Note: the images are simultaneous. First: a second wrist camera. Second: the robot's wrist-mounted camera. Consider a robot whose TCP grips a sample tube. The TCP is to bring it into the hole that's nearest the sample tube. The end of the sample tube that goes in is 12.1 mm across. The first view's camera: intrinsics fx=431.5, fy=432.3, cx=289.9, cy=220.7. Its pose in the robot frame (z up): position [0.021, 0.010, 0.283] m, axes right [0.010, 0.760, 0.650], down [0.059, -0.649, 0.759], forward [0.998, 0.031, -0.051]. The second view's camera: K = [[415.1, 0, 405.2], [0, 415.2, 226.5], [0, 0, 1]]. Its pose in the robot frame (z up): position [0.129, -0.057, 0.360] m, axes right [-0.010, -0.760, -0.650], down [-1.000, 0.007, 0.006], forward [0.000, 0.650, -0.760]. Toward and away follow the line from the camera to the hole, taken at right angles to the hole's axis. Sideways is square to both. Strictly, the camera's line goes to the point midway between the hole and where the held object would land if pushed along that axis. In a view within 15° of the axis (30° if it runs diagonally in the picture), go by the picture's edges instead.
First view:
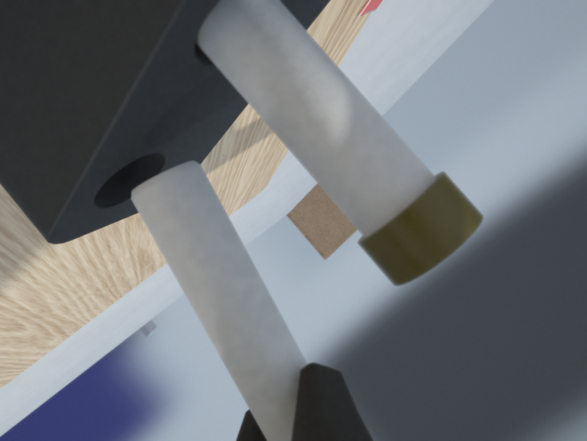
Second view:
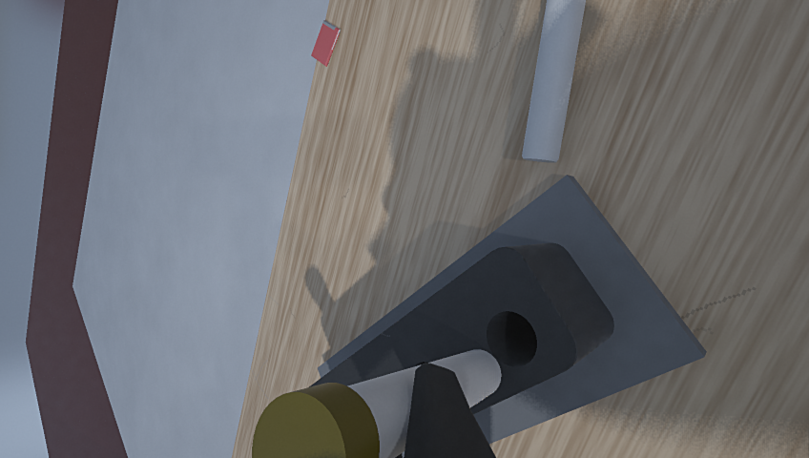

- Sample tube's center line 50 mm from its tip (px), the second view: (389, 413)

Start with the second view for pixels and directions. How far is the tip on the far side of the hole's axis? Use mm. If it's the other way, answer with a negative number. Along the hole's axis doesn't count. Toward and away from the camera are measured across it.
10.0

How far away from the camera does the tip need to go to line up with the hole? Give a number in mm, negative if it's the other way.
-10.0

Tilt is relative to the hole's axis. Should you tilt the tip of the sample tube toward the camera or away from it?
toward

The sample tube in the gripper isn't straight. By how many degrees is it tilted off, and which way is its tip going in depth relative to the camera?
16°, tip away from the camera
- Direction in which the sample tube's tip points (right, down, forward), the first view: [-0.46, -0.88, -0.12]
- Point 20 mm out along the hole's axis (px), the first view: (202, 266)
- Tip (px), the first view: (163, 176)
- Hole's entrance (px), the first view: (131, 181)
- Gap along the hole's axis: 6.0 mm
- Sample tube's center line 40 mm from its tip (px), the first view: (278, 386)
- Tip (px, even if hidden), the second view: (480, 372)
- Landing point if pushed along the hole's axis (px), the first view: (140, 148)

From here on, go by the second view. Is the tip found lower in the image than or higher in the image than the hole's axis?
Lower

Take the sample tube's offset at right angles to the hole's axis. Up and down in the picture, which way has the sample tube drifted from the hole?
Down
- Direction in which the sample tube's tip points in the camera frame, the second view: [0.46, 0.17, 0.87]

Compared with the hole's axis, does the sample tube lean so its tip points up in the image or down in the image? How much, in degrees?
Down, 1°
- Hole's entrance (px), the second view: (510, 338)
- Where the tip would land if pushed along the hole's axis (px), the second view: (490, 366)
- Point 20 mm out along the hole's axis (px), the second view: (472, 356)
